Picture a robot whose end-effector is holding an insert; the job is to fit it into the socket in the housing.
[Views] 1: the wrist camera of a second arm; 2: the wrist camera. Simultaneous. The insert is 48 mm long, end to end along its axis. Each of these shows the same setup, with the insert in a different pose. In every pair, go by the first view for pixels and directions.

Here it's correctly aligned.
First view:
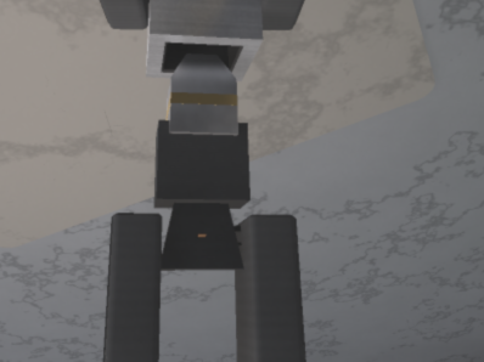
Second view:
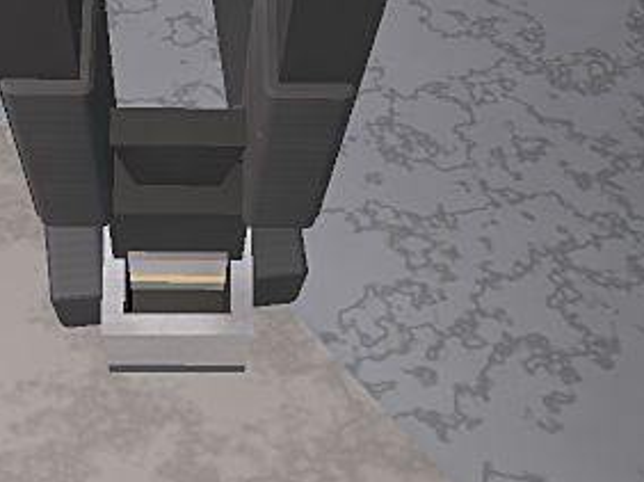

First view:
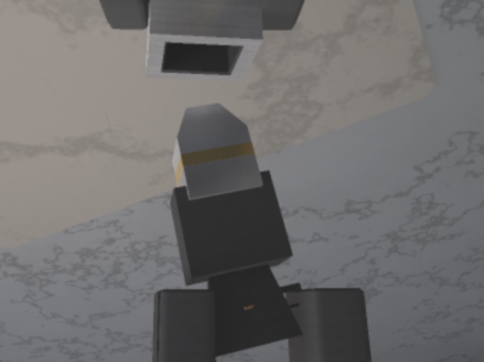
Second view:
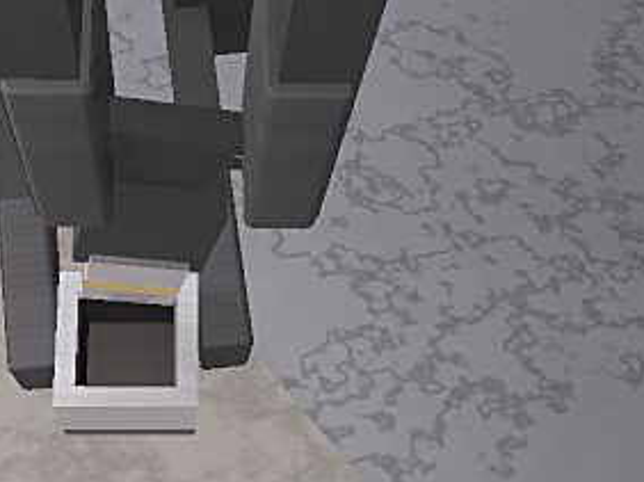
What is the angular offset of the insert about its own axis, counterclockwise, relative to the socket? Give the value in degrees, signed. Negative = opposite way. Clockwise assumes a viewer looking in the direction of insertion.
0
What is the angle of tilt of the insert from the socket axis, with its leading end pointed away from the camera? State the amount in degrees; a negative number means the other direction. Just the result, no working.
+4
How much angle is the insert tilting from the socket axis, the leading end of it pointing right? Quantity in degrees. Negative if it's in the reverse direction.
-12
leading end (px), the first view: (200, 112)
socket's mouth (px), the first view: (200, 59)
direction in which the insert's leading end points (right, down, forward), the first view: [-0.22, -0.87, 0.43]

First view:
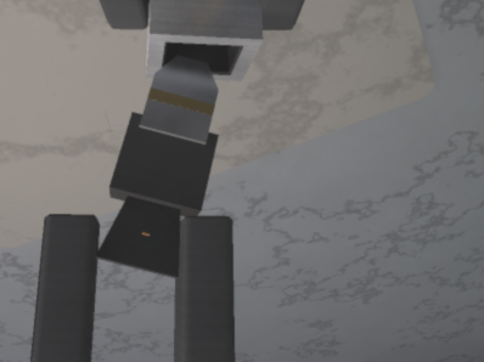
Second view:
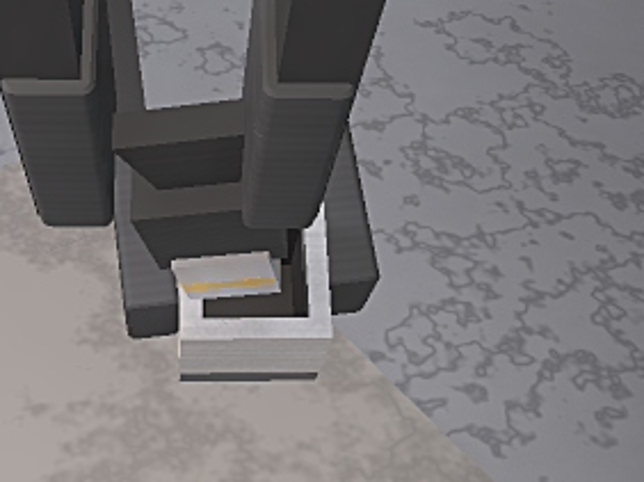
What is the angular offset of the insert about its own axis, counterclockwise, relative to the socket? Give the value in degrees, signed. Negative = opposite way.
-1
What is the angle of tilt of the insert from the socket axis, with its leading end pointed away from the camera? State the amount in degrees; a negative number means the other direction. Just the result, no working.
+2
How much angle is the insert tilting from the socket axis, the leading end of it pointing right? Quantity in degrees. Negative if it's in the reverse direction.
+13
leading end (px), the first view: (190, 65)
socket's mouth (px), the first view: (200, 59)
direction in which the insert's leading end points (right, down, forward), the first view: [0.22, -0.88, 0.42]
